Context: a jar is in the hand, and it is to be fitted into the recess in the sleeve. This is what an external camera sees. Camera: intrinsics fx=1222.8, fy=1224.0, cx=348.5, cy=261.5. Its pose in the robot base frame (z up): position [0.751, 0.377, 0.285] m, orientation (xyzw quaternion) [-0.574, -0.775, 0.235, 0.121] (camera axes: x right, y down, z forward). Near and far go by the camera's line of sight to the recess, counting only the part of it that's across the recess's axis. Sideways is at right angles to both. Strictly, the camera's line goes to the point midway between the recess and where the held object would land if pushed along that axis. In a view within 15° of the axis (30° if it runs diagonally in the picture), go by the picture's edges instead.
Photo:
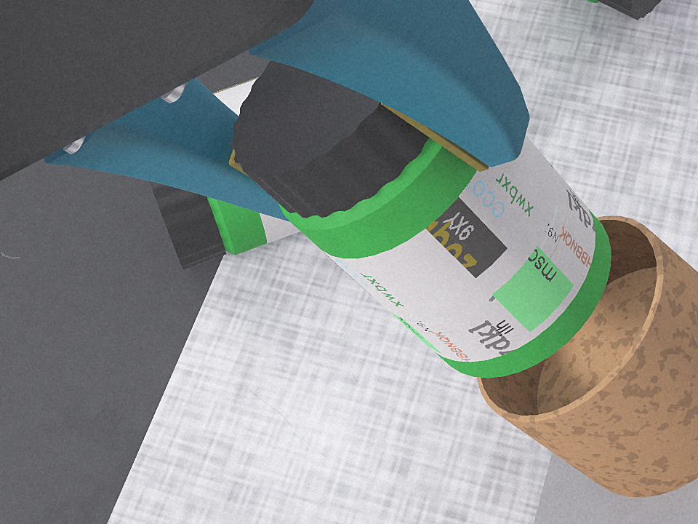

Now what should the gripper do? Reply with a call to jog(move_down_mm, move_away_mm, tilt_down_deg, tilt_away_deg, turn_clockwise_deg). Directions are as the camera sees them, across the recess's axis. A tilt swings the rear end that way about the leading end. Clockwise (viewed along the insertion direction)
jog(-1.5, -1.4, 6, 7, 0)
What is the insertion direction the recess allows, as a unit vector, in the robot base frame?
[0.00, 0.70, -0.71]
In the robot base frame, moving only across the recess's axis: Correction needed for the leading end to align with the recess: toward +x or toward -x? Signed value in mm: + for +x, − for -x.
-0.4
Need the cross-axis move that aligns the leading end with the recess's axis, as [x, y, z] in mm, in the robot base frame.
[-0.4, 1.4, 1.4]
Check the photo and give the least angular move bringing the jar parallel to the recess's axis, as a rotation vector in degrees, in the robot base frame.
[10, 0, 0]
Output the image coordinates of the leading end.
[523, 292]
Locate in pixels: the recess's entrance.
[563, 314]
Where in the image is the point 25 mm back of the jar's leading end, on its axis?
[454, 222]
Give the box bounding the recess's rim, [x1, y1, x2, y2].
[479, 220, 656, 415]
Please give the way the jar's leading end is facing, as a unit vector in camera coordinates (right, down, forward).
[0.61, 0.55, 0.57]
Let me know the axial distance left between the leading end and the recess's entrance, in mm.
10.2 mm
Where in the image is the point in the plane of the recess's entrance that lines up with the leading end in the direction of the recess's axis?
[555, 318]
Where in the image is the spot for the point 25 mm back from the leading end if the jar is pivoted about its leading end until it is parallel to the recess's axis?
[438, 227]
